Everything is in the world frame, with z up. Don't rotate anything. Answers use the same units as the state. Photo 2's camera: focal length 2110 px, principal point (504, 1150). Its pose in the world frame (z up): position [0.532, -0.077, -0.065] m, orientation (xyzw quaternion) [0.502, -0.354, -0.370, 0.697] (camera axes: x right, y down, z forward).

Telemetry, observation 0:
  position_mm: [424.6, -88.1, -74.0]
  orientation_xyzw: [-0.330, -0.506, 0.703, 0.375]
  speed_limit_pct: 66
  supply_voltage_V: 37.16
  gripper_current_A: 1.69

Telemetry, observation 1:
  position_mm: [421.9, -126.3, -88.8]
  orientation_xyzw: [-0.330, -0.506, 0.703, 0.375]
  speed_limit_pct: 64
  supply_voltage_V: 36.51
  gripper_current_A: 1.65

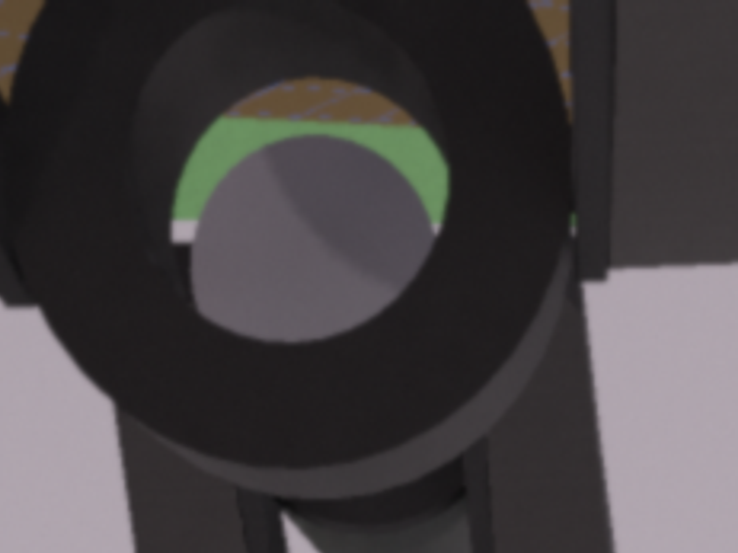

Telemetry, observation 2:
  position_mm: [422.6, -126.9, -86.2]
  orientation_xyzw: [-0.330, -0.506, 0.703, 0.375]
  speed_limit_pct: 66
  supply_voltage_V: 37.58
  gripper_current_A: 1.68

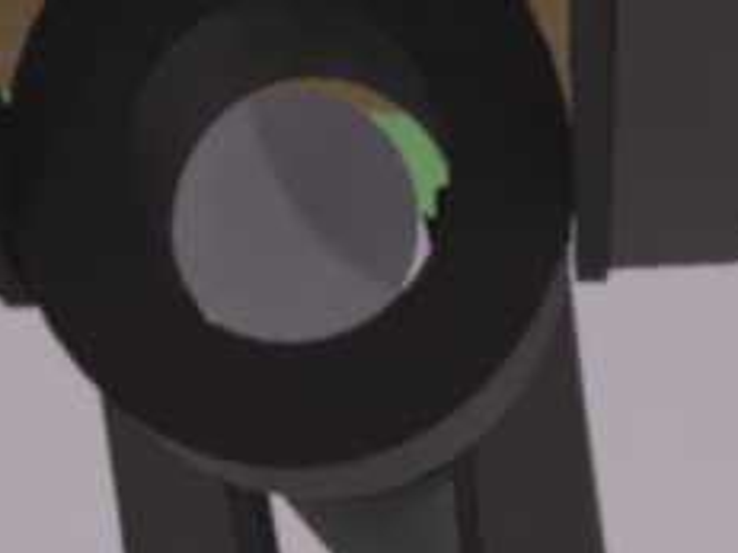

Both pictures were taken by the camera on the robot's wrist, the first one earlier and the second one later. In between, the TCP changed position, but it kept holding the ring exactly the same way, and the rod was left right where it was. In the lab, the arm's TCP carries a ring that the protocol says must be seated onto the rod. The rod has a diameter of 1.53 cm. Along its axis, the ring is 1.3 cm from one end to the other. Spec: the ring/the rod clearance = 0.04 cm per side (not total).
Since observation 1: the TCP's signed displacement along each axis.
[0.7, -0.6, 2.6]
